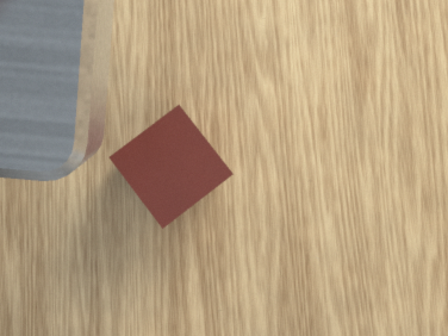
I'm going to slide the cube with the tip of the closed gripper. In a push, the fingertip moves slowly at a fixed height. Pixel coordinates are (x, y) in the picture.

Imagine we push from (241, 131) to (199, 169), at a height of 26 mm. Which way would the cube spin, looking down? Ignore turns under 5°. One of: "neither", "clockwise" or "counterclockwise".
clockwise
